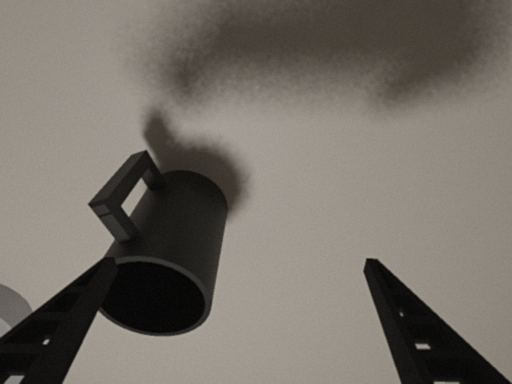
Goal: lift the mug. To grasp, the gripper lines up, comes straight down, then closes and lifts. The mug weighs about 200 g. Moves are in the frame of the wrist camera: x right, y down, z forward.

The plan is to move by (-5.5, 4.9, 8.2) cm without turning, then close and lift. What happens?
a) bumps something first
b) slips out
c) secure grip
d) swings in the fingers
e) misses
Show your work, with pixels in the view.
Open fingertips: (93, 305) and (242, 306)
Their height above the table: 7.0 cm
Way in: clear.
The fingers overlap it by 2.3 cm from their tips.
They meet a corner or a slope.
That's too steep for friction to hold.
Answer: b

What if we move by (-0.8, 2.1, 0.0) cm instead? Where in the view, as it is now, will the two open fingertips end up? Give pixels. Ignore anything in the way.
(97, 313) and (345, 315)

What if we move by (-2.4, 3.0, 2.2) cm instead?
(88, 313) and (298, 315)

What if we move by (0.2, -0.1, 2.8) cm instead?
(144, 247) and (348, 248)

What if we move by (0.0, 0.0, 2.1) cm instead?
(136, 253) and (348, 254)

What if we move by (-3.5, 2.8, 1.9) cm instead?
(62, 311) and (276, 313)

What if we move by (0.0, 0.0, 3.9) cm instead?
(149, 246) and (339, 247)

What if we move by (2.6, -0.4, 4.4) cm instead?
(197, 238) and (382, 238)
